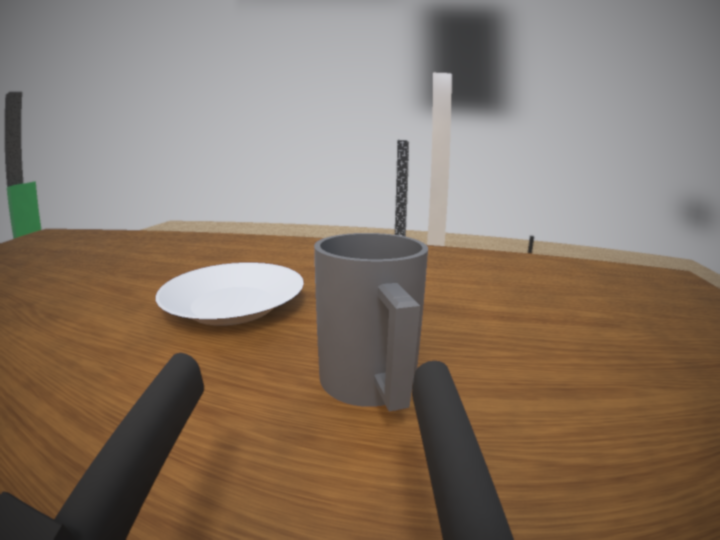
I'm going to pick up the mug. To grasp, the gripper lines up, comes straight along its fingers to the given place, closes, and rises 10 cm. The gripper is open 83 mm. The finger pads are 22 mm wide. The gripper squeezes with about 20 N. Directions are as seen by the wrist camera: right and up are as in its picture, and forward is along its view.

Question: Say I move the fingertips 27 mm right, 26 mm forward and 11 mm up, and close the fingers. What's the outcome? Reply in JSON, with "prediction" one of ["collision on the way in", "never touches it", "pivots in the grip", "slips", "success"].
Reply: {"prediction": "never touches it"}

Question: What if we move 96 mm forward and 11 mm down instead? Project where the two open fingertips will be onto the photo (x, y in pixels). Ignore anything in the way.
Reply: (265, 349) and (390, 352)

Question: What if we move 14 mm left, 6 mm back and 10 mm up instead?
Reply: (164, 352) and (376, 363)

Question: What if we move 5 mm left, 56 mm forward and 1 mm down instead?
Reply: (238, 347) and (388, 351)

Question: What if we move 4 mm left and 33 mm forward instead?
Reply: (224, 356) and (394, 361)

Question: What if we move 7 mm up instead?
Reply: (201, 358) and (413, 365)

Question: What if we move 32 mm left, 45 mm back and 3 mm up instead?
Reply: (68, 389) and (312, 426)

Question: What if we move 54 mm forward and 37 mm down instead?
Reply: (248, 410) and (396, 414)

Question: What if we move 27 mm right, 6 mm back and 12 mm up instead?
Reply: (258, 353) and (485, 353)
